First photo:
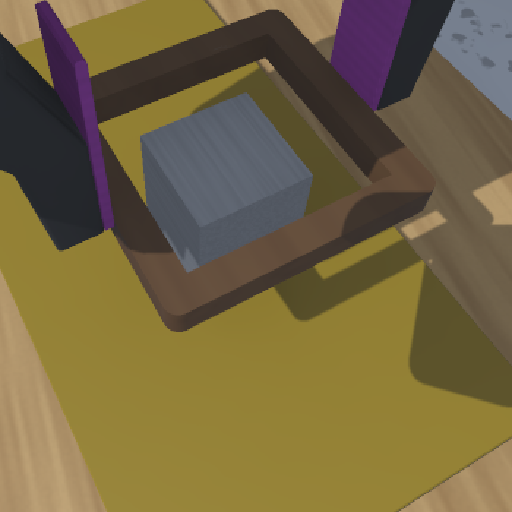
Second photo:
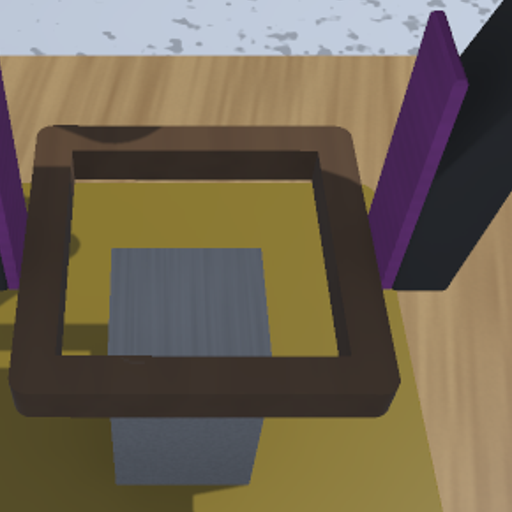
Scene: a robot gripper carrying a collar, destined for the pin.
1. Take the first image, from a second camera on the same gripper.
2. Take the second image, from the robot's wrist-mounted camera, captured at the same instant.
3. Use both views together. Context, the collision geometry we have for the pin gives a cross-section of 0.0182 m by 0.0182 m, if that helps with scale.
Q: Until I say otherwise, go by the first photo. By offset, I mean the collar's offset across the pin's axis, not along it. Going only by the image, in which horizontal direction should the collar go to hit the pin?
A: Leftward
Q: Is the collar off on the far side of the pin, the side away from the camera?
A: No
